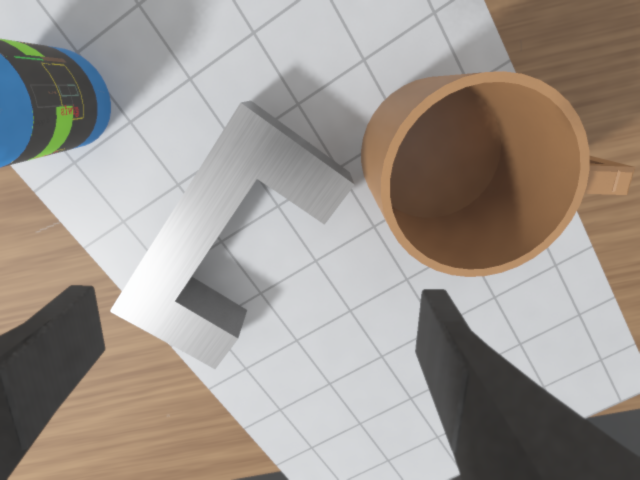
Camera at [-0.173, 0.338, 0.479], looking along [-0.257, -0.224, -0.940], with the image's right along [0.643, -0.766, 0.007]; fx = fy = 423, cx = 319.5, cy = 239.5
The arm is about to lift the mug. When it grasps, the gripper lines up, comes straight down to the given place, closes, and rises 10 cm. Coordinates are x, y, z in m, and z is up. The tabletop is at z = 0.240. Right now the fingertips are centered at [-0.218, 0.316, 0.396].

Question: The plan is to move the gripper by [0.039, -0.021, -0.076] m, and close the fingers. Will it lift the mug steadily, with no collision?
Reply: No.
